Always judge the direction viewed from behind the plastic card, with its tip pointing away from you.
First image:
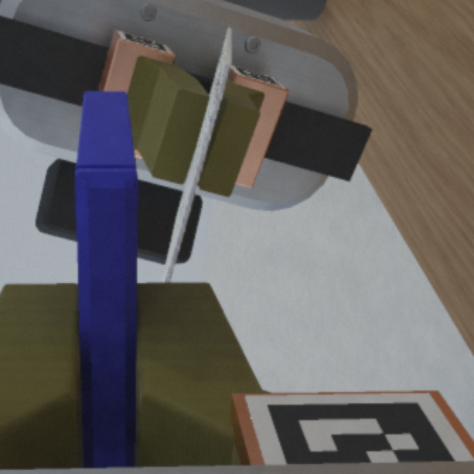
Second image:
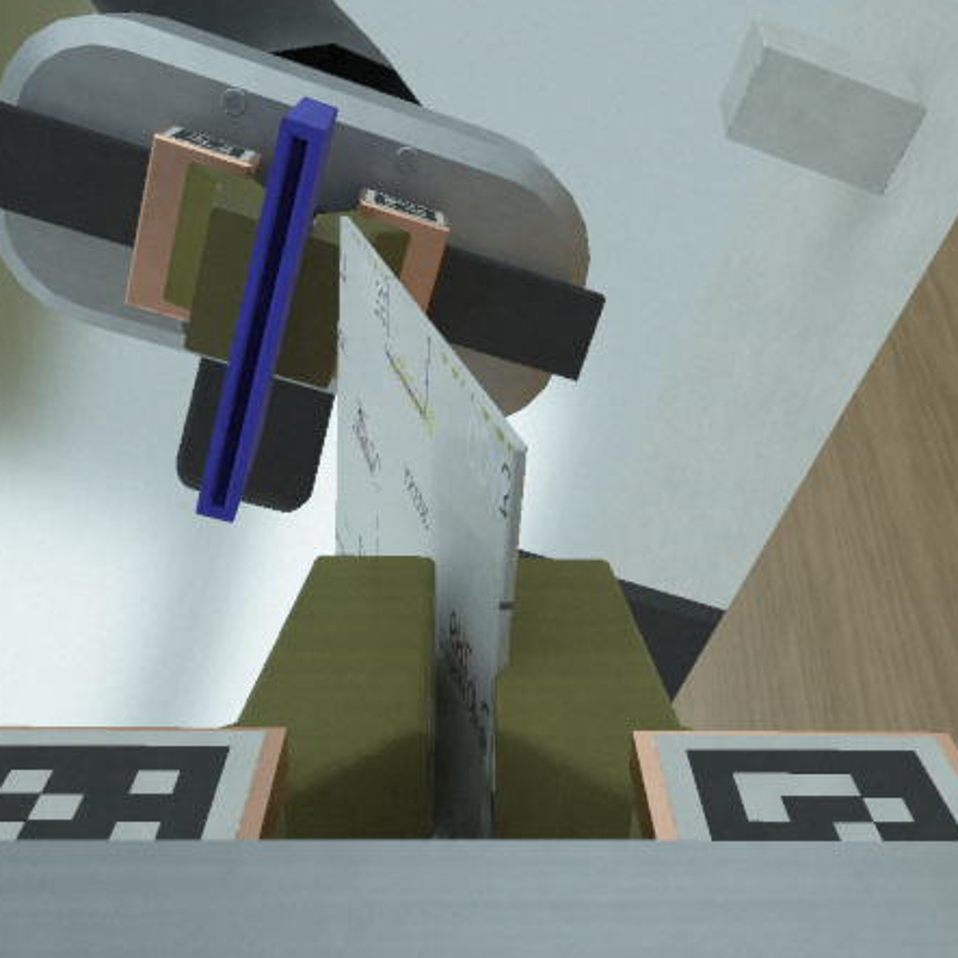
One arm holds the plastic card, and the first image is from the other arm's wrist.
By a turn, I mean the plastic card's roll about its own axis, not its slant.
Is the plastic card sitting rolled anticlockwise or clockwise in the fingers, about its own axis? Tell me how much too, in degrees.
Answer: 3° clockwise

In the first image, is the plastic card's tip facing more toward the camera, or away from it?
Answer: toward
